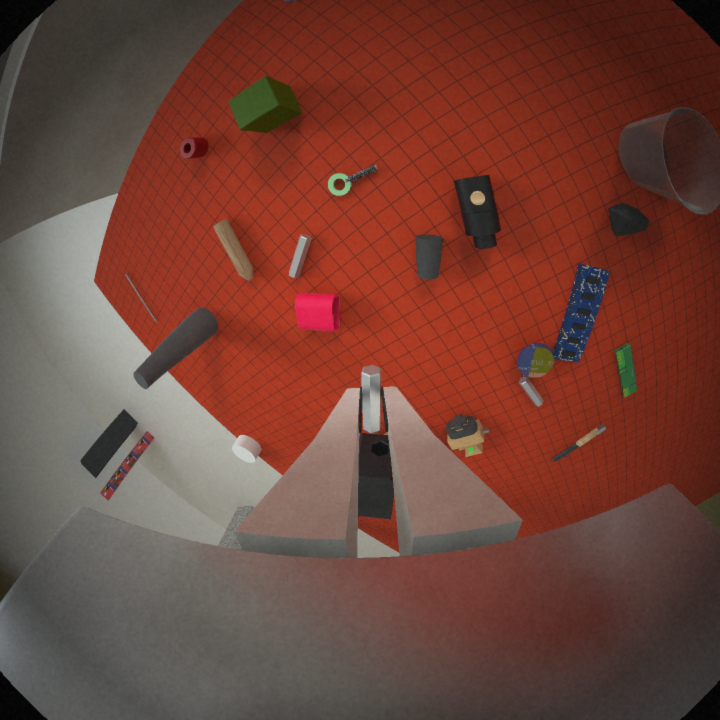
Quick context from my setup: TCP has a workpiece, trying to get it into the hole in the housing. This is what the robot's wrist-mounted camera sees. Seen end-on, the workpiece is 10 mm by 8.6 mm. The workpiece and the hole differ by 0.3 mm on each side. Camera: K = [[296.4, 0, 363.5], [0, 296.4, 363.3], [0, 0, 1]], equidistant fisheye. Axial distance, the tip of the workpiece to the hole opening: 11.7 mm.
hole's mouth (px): [380, 448]
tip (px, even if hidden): [372, 427]
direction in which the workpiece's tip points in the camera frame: [0.02, 0.84, 0.55]
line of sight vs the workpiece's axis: 45°
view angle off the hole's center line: 38°
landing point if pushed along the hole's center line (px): [372, 441]

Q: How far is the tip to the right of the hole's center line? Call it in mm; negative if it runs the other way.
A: -4.2

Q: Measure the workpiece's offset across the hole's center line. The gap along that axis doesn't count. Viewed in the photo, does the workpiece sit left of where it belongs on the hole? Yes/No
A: Yes

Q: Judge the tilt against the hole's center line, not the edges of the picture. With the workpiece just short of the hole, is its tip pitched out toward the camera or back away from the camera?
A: Out toward the camera

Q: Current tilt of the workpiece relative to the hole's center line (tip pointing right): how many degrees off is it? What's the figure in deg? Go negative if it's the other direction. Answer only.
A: -1

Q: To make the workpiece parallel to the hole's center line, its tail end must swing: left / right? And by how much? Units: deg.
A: left, 1°

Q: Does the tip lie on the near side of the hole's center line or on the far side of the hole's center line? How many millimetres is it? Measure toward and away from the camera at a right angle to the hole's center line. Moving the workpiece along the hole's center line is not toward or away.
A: far side, 5.5 mm

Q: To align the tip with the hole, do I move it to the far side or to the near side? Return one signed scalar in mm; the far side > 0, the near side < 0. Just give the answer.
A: -5.5
